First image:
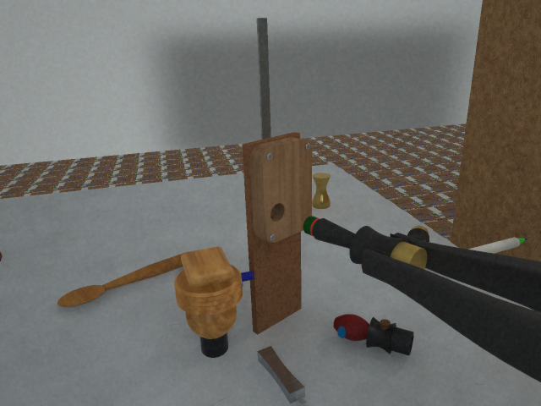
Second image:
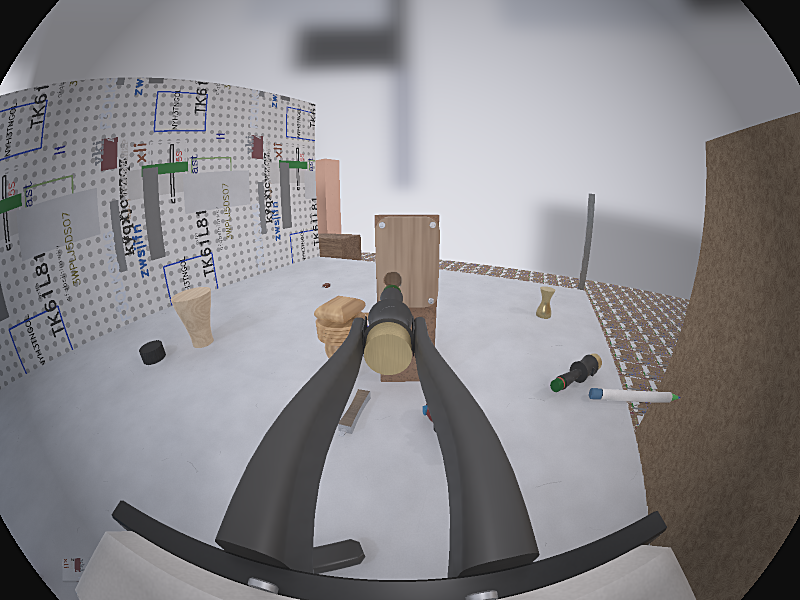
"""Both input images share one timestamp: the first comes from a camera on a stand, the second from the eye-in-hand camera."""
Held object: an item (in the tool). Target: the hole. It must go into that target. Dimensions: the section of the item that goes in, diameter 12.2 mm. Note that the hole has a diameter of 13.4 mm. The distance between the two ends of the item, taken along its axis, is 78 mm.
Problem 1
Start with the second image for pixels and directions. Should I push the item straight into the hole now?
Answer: Yes. It's lined up and straight, so slide it straight in.
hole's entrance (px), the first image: [278, 212]
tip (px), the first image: [309, 224]
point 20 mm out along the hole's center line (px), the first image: [298, 220]
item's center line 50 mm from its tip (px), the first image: [373, 249]
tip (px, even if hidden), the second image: [392, 293]
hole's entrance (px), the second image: [392, 280]
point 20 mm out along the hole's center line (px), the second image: [392, 288]
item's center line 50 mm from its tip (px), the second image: [389, 326]
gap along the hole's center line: 29.7 mm
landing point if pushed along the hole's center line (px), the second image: [392, 280]
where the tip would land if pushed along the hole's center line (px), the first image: [278, 212]
